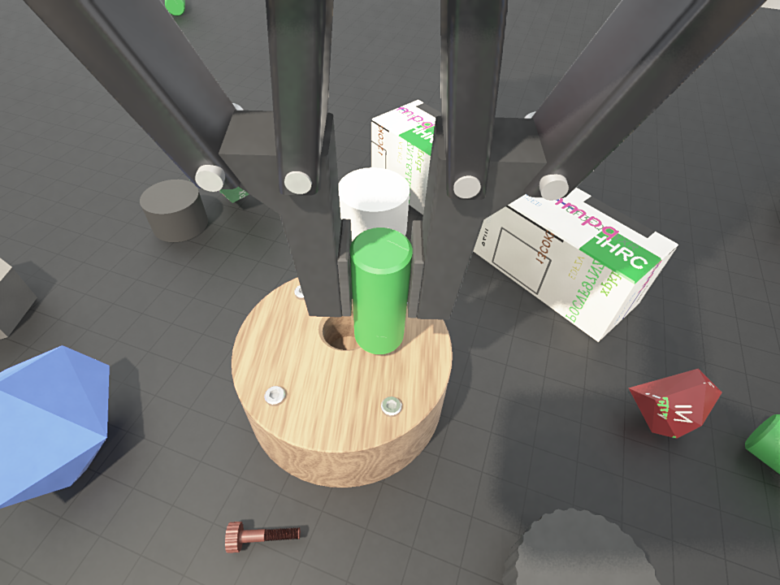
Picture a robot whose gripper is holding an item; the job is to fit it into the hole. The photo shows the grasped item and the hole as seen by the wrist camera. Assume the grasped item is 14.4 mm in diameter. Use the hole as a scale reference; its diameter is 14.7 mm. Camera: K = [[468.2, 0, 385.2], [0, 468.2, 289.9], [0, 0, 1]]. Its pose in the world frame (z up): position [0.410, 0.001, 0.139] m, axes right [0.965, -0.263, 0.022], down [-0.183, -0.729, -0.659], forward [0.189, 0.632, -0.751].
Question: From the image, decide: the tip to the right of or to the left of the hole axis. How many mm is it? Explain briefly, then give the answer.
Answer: Tip at (379, 334), hole at (346, 327)
Gap along the axis ≈ 2.7 mm
Pushed straight in, it lands at (379, 339)
Its miss has a component of 32.2 px to the right
Scale that way ≈ 3.35 px/mm
Offset = 32.2 / 3.35 = 9.6 mm
So: right, 9.6 mm
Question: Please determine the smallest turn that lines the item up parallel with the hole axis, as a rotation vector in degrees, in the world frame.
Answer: [-4, 1, 0]
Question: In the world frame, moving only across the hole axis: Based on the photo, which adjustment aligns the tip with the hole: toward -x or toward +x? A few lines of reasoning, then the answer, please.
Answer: Move to the right ≈ -9.6 mm, along [0.98, -0.21, 0.00]
Move further from the camera ≈ 4.7 mm, along [0.21, 0.98, 0.00]
x: -9.6 × 0.98 + 4.7 × 0.21 = -8.4 mm
So: -x
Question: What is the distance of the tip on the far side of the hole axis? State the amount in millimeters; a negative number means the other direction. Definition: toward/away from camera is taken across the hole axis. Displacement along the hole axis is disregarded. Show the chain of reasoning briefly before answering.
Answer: Tip at (379, 334), hole at (346, 327)
Gap along the axis ≈ 2.7 mm
Pushed straight in, it lands at (379, 339)
Its miss has a component of 12.8 px nearer to the camera
Scale that way ≈ 2.72 px/mm
Offset = 12.8 / 2.72 = 4.7 mm
So: -4.7
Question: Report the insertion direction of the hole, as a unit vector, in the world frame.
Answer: [0.00, 0.00, -1.00]
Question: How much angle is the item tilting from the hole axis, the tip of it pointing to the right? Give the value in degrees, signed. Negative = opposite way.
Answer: 0
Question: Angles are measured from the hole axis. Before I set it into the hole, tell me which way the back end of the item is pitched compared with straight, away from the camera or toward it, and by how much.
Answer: Toward the camera by 4°
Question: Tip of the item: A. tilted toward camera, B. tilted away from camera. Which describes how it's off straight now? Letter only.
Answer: B
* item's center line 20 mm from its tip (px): (380, 293)
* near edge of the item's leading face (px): (380, 353)
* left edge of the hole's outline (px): (322, 328)
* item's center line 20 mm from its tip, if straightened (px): (380, 288)
